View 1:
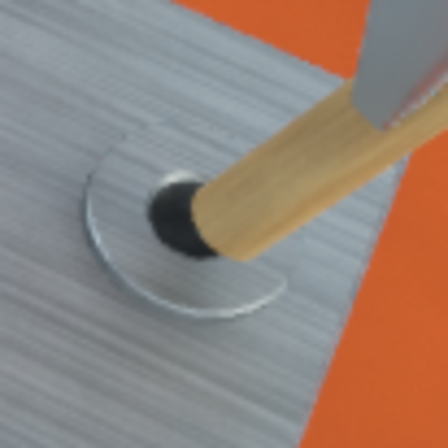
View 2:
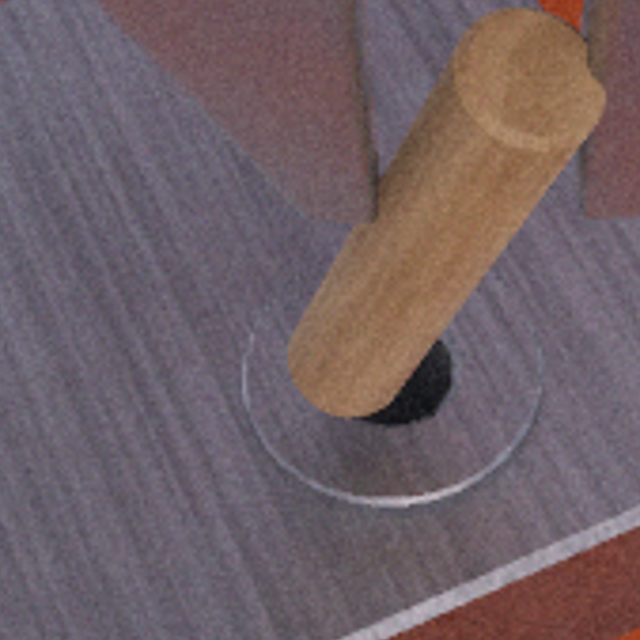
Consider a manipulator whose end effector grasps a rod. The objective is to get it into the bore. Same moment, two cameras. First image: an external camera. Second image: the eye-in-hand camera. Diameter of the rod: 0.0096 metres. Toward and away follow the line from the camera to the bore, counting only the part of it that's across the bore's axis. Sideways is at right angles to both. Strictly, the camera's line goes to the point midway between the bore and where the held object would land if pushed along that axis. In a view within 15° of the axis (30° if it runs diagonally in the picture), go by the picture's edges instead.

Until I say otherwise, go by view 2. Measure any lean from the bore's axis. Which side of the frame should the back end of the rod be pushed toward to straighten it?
Left
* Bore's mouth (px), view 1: [195, 215]
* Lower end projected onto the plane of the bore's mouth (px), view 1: [200, 256]
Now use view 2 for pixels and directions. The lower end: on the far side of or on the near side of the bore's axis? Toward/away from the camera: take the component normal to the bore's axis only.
Near side
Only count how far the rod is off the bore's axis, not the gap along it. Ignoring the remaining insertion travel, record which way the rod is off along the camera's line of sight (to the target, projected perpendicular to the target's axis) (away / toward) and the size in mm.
Toward, 3.7 mm
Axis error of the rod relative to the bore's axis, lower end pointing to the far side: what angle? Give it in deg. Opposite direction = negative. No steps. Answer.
12
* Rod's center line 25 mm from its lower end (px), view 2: [422, 244]
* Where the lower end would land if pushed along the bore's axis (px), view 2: [350, 410]
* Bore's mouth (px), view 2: [392, 367]
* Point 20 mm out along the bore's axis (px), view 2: [381, 236]
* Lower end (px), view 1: [224, 224]
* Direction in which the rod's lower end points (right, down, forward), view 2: [-0.25, 0.40, 0.88]
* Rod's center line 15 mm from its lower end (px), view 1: [316, 160]
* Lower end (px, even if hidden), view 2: [345, 362]
